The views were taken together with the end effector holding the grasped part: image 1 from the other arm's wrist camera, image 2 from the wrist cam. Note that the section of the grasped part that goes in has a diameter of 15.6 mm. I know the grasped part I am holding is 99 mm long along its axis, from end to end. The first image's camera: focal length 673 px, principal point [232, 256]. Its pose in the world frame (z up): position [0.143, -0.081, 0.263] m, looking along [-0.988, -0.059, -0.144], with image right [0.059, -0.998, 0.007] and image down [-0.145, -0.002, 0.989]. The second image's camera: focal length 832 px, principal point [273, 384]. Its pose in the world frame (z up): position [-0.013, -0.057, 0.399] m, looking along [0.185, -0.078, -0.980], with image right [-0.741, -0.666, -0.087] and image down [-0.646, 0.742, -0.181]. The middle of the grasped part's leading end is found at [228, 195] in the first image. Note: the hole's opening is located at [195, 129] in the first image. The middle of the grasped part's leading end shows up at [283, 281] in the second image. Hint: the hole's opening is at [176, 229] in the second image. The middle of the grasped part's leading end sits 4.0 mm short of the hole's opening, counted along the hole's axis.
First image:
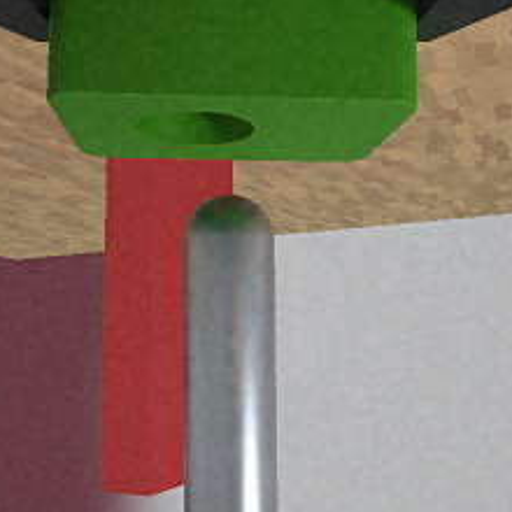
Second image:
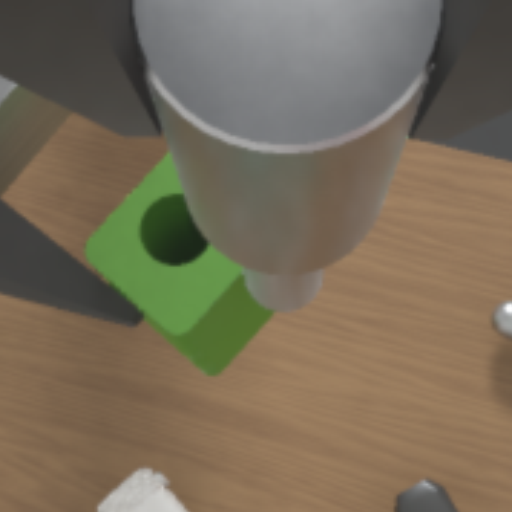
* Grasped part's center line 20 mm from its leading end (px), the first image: [229, 312]
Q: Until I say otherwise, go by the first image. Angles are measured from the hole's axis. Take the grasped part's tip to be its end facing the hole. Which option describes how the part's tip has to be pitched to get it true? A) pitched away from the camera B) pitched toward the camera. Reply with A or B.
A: A
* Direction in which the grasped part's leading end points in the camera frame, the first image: [-0.01, -1.00, 0.05]
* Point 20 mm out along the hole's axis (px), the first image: [193, 279]
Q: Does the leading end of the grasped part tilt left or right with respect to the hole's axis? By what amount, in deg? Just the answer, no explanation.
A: Left, 1 degree
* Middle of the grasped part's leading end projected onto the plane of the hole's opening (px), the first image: [228, 172]
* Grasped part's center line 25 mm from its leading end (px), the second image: [284, 246]
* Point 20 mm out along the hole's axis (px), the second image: [158, 195]
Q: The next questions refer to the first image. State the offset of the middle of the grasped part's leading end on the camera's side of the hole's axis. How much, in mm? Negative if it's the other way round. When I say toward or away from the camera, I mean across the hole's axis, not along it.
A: -26
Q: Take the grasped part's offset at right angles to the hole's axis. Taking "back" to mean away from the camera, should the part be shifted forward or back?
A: forward
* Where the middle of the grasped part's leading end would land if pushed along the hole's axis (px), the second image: [284, 286]
